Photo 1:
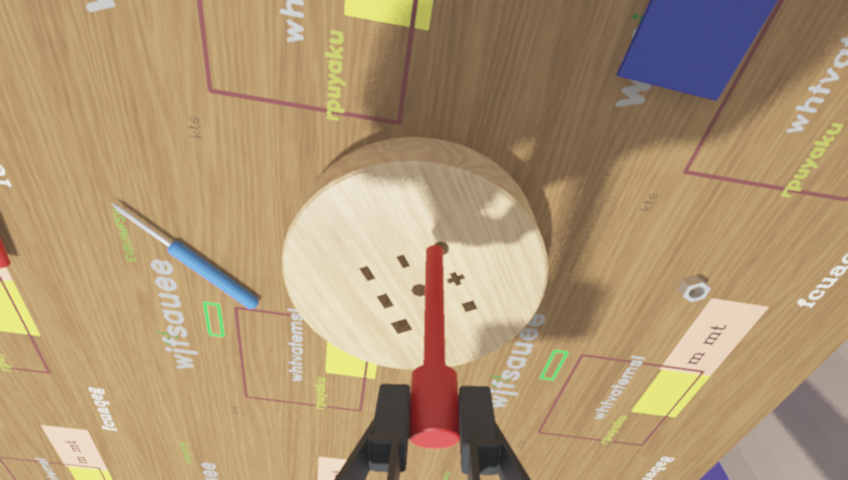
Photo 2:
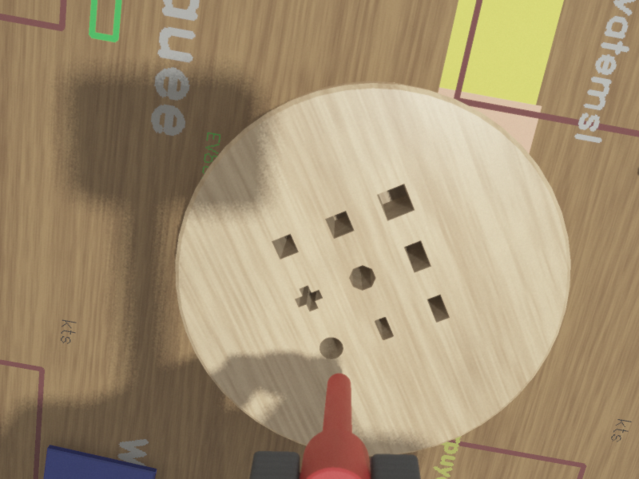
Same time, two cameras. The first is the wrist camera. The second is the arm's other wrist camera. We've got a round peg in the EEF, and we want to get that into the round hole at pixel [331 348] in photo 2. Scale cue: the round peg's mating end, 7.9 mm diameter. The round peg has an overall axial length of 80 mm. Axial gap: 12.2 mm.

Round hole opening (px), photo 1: (440, 248)
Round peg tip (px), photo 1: (434, 251)
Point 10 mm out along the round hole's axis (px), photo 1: (440, 261)
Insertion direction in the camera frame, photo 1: [0.03, -0.56, 0.83]
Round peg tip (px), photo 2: (339, 384)
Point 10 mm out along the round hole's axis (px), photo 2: (330, 361)
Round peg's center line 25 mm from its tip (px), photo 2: (338, 411)
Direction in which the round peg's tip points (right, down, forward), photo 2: [0.04, -0.07, 1.00]
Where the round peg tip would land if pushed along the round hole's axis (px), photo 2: (339, 367)
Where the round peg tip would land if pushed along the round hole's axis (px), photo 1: (434, 235)
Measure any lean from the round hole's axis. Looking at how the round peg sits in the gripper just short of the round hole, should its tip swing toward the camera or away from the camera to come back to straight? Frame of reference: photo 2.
Its tip should swing 11° toward the camera.
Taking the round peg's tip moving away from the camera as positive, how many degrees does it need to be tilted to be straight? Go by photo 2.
-11°
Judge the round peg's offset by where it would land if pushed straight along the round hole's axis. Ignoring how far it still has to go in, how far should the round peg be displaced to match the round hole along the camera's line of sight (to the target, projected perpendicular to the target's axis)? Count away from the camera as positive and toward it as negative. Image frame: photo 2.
-7.3 mm
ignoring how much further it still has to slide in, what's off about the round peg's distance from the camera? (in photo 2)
it's too far
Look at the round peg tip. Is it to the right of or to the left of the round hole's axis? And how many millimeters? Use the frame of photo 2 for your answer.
Right, 3.0 mm
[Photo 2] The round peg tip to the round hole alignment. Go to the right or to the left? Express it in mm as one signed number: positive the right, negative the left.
-3.0
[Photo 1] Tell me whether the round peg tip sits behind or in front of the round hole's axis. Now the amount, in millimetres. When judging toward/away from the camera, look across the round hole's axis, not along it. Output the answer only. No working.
In front, 7.4 mm
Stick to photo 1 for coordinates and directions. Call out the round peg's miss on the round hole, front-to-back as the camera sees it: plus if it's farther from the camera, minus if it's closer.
-7.4 mm
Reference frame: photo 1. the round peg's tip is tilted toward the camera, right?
yes
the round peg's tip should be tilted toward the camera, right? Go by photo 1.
no
